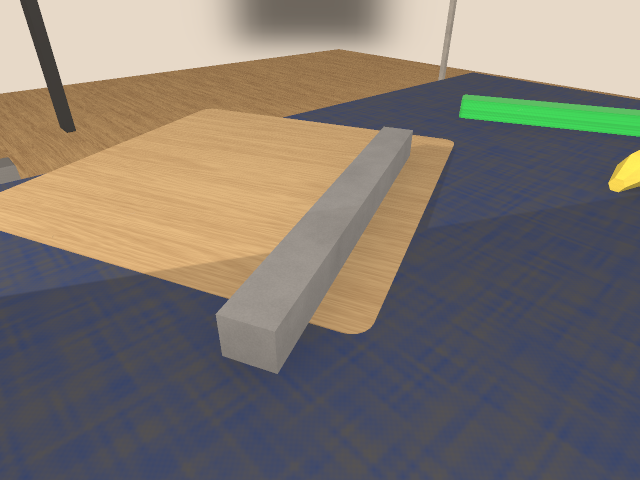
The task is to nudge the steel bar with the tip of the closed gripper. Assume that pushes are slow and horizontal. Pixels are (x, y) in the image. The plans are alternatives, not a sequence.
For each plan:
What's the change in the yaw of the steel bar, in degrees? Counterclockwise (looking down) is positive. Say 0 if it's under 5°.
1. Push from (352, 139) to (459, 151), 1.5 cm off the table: -28
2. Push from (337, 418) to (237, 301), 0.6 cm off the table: -14
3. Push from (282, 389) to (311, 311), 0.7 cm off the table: 0
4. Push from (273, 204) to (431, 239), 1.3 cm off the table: 34
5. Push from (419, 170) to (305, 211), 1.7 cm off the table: 0
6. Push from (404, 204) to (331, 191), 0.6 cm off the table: 17
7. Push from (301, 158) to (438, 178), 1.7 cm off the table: -31
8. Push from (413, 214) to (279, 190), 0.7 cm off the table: 27
